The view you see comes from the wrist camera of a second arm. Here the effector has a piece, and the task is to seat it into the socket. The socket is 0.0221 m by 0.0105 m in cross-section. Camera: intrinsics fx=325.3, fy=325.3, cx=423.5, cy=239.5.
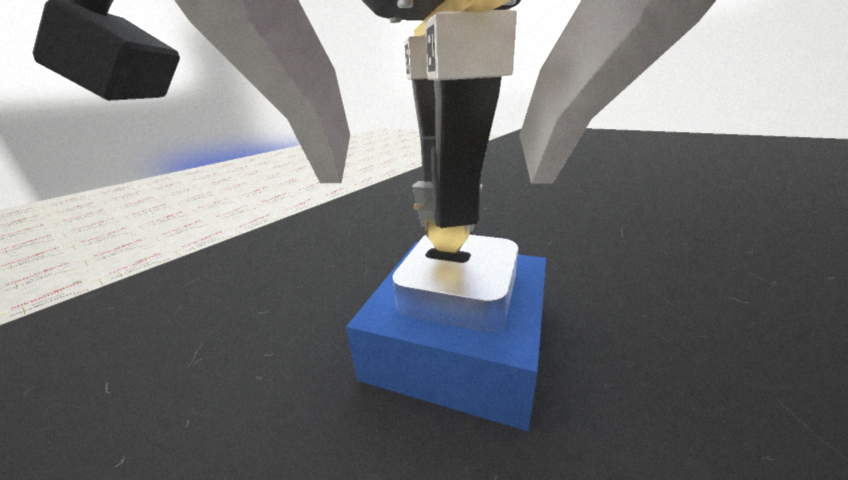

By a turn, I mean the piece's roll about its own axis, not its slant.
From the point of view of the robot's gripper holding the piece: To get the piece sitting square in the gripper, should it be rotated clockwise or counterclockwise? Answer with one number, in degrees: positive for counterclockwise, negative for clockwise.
30
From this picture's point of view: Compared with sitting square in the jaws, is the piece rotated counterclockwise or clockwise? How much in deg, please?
30 deg clockwise
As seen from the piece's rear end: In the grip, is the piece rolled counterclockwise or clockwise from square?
Clockwise
